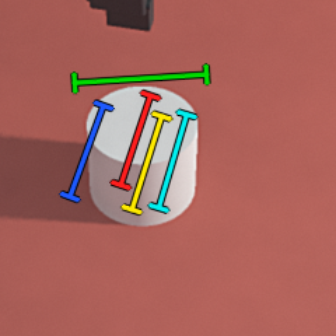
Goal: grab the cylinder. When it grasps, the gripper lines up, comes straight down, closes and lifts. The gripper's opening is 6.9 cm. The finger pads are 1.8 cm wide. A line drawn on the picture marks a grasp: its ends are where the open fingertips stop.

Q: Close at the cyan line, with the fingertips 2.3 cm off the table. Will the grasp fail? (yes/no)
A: no
